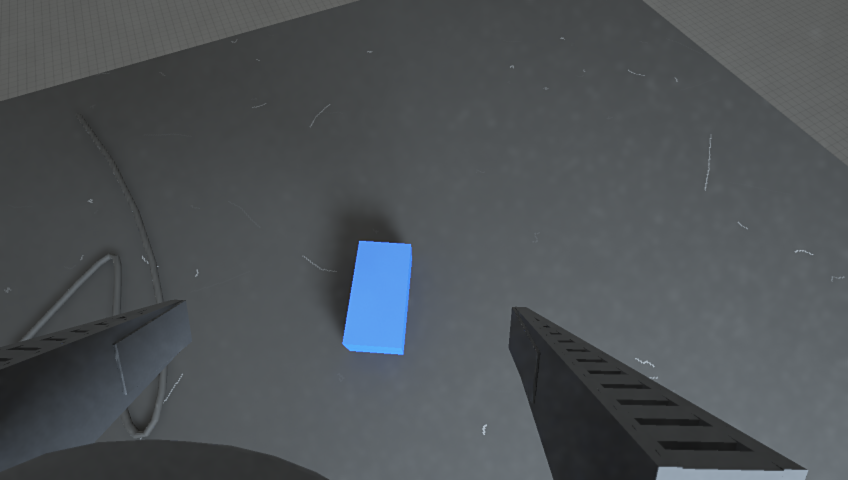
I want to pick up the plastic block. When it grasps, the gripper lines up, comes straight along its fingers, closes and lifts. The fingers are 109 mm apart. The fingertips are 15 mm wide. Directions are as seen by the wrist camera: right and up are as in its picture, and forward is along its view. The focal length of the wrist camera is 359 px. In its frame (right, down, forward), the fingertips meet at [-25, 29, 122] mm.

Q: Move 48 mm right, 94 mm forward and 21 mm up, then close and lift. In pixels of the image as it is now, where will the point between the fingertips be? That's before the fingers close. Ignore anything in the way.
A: [462, 252]

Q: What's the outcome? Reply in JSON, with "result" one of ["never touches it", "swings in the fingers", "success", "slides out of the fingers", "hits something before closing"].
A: {"result": "hits something before closing"}
